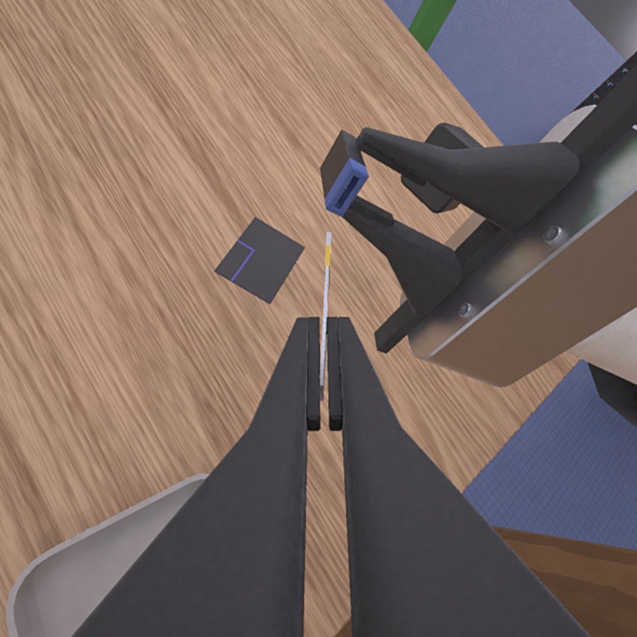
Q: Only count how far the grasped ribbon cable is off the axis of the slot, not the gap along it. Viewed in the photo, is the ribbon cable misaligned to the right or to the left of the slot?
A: Left
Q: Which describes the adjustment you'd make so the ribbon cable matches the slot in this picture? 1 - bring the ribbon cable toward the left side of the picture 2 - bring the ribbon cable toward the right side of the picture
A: 2
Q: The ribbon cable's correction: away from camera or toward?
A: Toward the camera.
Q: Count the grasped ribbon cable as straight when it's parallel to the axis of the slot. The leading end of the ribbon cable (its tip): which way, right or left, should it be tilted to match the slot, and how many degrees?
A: Left, 8.6°
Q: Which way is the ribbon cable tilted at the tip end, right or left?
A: Right
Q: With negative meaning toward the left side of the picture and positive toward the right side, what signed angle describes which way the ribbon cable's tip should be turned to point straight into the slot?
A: -8.6°
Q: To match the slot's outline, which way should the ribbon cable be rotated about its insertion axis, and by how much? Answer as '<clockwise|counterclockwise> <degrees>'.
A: clockwise 30.1
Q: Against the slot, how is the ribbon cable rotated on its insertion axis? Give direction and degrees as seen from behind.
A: Anticlockwise 30.1°
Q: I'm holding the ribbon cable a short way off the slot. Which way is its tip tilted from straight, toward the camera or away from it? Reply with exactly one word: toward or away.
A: toward
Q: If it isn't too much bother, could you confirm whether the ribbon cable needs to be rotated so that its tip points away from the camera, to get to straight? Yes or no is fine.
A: Yes
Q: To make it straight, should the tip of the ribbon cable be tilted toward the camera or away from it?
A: The tip should be tilted 10.5° away from the camera.
